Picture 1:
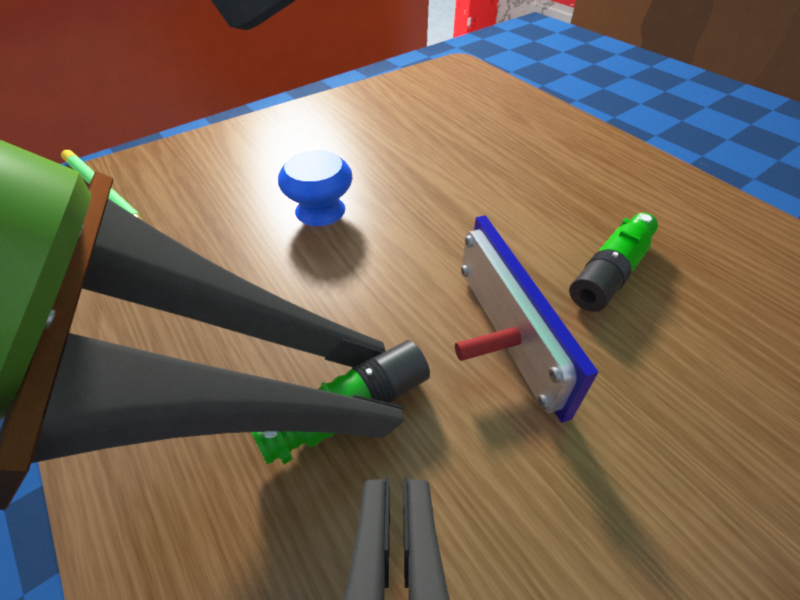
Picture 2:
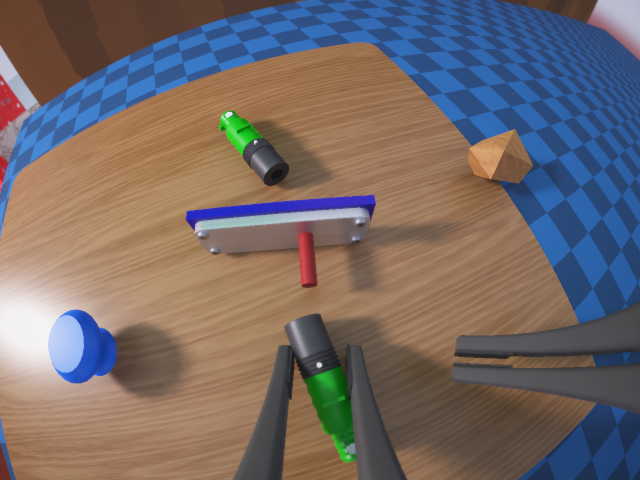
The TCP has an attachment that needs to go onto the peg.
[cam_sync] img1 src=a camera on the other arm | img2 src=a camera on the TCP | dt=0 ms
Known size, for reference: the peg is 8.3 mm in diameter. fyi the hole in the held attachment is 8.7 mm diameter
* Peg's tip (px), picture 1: (458, 351)
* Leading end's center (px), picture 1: (417, 359)
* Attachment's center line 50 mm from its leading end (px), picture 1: (317, 415)
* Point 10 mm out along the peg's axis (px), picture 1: (437, 357)
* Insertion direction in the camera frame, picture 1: [0.95, -0.23, 0.20]
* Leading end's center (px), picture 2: (302, 320)
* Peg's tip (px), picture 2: (309, 285)
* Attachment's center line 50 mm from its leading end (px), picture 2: (337, 411)
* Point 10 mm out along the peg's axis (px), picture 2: (311, 304)
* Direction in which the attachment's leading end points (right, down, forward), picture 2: [-0.35, -0.84, 0.41]
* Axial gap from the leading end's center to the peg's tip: 17.0 mm
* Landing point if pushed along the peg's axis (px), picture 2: (300, 289)
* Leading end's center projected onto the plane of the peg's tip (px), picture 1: (452, 350)
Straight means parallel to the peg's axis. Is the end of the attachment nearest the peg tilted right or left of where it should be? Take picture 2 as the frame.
left
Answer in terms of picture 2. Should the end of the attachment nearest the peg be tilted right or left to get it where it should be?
right
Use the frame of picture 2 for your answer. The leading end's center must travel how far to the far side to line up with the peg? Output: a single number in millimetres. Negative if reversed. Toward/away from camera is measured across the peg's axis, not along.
-5.7
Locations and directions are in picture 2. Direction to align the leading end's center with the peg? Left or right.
Right
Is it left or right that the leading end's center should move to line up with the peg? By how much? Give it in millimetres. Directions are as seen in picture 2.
Right, 5.1 mm
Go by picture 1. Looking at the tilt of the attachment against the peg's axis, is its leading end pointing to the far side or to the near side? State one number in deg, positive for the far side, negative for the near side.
9
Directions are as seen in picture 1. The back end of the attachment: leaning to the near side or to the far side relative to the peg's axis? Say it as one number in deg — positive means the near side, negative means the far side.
9
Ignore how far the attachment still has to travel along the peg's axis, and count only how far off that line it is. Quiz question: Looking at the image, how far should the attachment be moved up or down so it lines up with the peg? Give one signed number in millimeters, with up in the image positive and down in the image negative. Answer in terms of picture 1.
-1.4 mm
